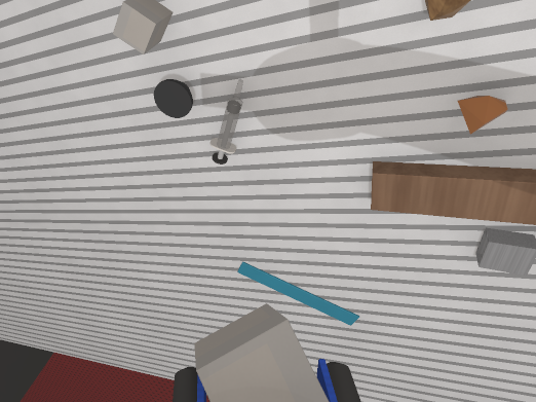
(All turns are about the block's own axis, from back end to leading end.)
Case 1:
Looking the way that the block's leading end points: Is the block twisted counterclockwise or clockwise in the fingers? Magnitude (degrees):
24° counterclockwise
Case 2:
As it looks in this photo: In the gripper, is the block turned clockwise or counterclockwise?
Counterclockwise
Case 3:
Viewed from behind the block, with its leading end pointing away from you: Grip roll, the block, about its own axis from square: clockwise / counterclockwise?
Counterclockwise
